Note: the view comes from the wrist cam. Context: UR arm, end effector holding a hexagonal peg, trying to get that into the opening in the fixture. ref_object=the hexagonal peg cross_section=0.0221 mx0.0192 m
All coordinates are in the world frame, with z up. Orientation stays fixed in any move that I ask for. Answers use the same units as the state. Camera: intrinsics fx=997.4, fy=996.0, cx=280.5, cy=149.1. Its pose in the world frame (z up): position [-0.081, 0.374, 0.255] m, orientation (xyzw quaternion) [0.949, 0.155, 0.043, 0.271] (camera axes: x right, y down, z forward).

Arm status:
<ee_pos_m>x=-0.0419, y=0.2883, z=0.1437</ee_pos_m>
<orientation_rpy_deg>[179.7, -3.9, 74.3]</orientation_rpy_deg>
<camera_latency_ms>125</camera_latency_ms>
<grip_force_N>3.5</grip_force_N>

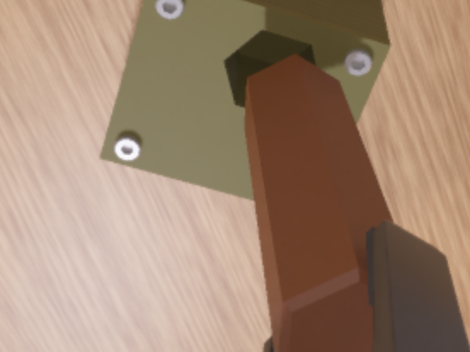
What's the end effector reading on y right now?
0.2883 m
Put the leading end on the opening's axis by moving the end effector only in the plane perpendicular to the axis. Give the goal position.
x=-0.0459, y=0.2880, z=0.1437
